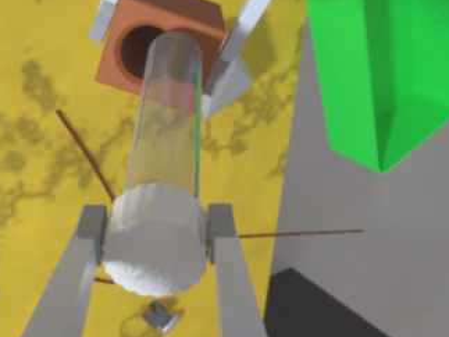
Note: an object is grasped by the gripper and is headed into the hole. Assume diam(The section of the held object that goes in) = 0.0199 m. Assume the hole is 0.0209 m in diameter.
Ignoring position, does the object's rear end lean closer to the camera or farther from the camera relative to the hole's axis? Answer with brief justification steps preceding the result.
Tip at [175, 56]
50 mm back along its center line: [168, 126]
If it were straight, that would be at [172, 101]
The difference has a component of 26.4 px farther from the camera
At about 3.15 px/mm, that's 26.4 / 3.15 = 8.4 mm
Its rear end leans asin(8.4 / 50) = 10° that way, so its tip points closer to the camera
=> farther
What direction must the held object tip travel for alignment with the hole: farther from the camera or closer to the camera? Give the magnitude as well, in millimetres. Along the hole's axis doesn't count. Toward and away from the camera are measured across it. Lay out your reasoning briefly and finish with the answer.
Tip at [175, 56], hole at [147, 54]
Gap along the axis ≈ 3.4 mm
Pushed straight in, it lands at [175, 53]
Its miss has a component of 5.6 px closer to the camera
Scale that way ≈ 2.67 px/mm
Offset = 5.6 / 2.67 = 2.1 mm
=> farther, 2.1 mm
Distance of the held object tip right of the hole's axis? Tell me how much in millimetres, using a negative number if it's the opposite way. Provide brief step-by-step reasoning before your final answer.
Tip at [175, 56], hole at [147, 54]
Gap along the axis ≈ 3.4 mm
Pushed straight in, it lands at [175, 53]
Its miss has a component of 27.4 px right
Scale that way ≈ 2.69 px/mm
Offset = 27.4 / 2.69 = 10.2 mm
=> 10.2
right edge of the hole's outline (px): [175, 59]
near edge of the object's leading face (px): [179, 33]
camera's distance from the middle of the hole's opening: 24.2 cm
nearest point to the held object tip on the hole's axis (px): [147, 57]
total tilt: 10°
